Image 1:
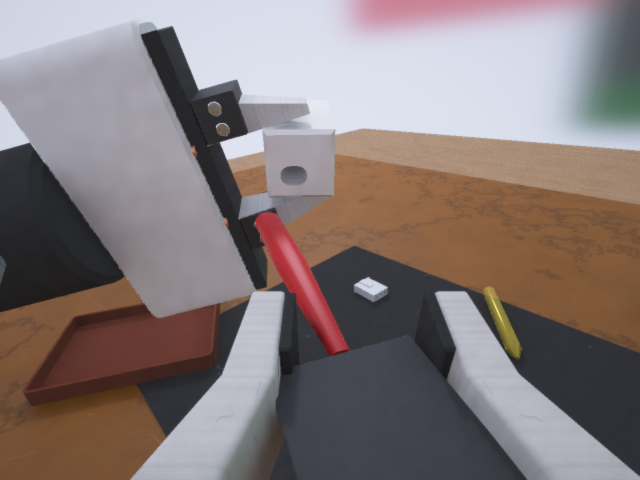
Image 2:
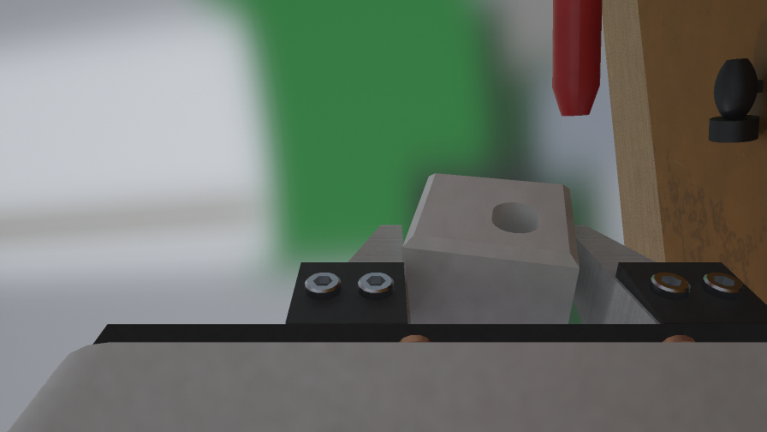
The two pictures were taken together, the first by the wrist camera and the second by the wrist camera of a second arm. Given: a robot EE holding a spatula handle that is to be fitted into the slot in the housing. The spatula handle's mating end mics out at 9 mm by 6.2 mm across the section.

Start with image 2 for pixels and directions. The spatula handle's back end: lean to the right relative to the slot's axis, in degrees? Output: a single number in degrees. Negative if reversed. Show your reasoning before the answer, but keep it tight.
Leading end at (575, 115)
10 mm back along its center line: (576, 42)
If it were straight, that would be at (587, 44)
The difference has a component of 10.2 px to the left
At about 7.63 px/mm, that's 10.2 / 7.63 = 1.3 mm
Its back end leans asin(1.3 / 10) = 7° that way, so its leading end points to the right
Final answer: -7

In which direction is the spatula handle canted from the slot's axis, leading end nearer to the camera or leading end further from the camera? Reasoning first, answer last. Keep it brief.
If it were straight, the spatula handle would be seen about 71° from end-on
It's seen about 87° from end-on
Its back end leans 87 - 71 = 16° further from the camera, so its leading end points nearer to the camera
Final answer: Nearer

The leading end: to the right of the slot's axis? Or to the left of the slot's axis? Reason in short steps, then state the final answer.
Leading end at (575, 115), slot at (515, 217)
Gap along the axis ≈ 23.8 mm
Pushed straight in, it lands at (551, 251)
Its miss has a component of 40.6 px to the right
Scale that way ≈ 5.89 px/mm
Offset = 40.6 / 5.89 = 6.9 mm
Final answer: Right

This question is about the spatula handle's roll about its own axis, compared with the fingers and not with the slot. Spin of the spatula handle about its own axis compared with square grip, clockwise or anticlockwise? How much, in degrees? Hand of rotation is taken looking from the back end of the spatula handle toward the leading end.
Anticlockwise, 1°

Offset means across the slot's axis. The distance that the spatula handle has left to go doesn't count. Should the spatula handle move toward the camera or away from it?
away

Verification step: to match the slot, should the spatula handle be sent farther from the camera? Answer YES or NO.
YES

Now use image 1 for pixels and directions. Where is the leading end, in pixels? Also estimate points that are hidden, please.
(265, 217)

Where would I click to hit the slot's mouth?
(293, 175)

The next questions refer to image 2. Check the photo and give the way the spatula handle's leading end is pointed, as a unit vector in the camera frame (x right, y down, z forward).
[0.06, 0.98, 0.21]

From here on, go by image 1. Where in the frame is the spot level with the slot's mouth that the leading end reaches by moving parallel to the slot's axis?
(270, 189)

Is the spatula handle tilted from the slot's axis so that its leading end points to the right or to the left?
Left
